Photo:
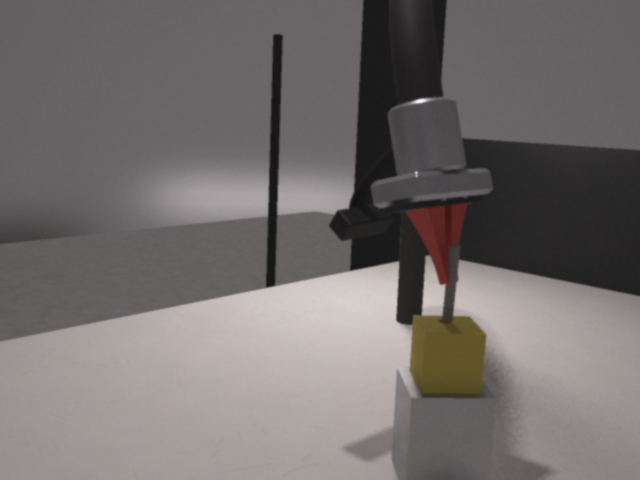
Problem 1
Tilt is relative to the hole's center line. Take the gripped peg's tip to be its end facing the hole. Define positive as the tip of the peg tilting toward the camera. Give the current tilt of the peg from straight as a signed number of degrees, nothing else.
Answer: -6

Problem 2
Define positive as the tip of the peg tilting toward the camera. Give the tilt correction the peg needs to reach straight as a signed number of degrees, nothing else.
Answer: 6

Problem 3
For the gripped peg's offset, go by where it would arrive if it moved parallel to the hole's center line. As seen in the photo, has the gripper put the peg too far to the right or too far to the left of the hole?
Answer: It has put it too far to the right.

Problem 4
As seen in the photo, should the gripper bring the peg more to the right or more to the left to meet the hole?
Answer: It should bring it more to the left.
